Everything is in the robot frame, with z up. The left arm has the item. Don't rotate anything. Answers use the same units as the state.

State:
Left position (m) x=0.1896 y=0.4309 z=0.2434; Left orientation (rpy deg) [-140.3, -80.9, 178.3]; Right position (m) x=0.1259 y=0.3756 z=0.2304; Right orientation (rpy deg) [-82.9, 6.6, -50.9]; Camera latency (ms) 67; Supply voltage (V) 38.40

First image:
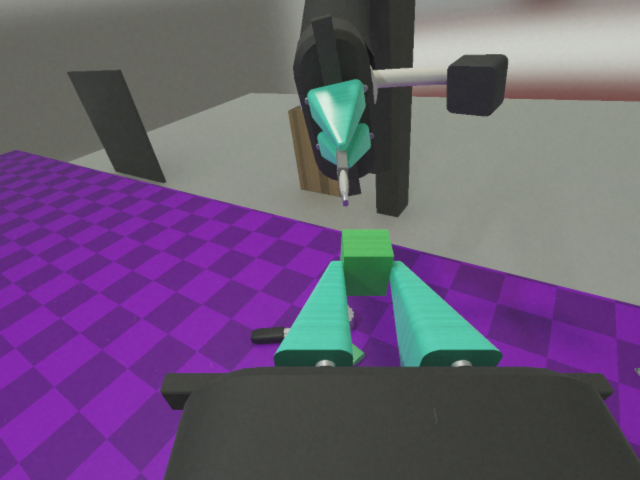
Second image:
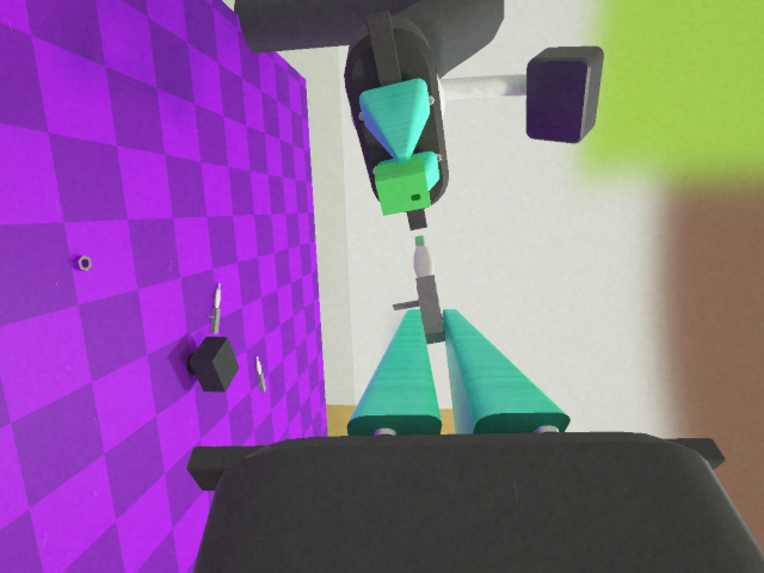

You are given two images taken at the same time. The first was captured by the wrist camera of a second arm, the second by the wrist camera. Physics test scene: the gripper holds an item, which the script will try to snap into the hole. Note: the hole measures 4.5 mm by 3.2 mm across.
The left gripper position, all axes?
x=0.1896 y=0.4309 z=0.2434
